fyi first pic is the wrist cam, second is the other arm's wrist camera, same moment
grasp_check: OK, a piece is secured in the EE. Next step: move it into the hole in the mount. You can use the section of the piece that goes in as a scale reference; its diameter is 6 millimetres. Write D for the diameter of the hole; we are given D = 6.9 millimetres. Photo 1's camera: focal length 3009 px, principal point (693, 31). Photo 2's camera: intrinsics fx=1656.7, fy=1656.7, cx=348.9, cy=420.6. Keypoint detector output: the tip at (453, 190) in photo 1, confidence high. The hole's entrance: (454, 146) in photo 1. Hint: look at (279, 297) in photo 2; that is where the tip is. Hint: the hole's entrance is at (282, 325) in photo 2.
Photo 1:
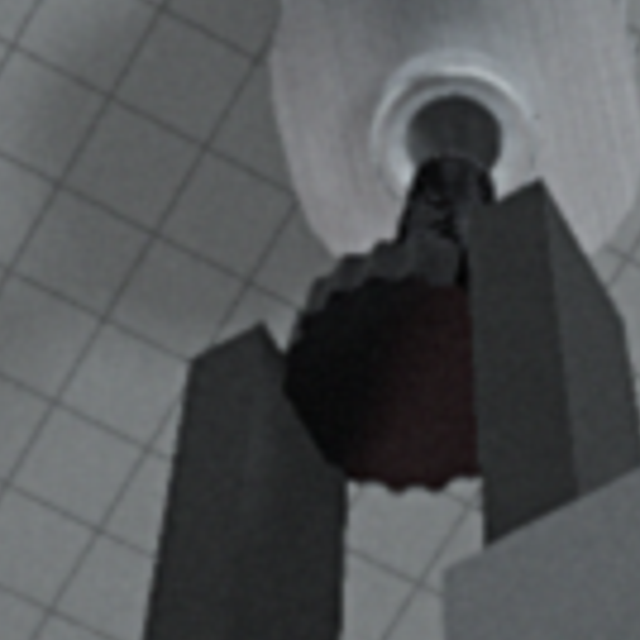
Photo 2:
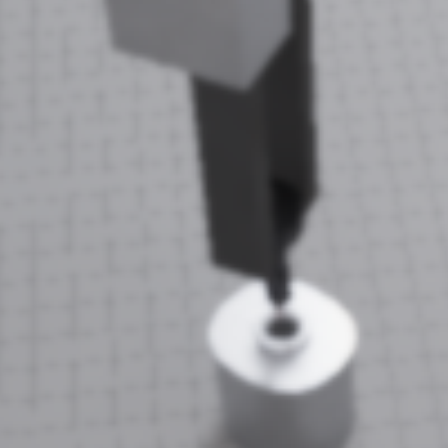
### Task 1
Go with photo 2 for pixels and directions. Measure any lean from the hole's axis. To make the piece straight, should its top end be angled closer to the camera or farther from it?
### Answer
It should be angled farther from the camera.
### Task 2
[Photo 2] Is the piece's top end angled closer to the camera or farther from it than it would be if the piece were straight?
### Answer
It's angled closer to the camera.
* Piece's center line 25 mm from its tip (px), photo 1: (410, 365)
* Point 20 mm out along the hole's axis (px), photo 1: (452, 257)
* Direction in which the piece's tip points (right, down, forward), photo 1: [0.03, -0.36, 0.93]
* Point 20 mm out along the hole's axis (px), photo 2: (276, 256)
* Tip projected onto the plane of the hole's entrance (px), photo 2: (282, 325)
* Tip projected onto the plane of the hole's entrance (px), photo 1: (454, 146)
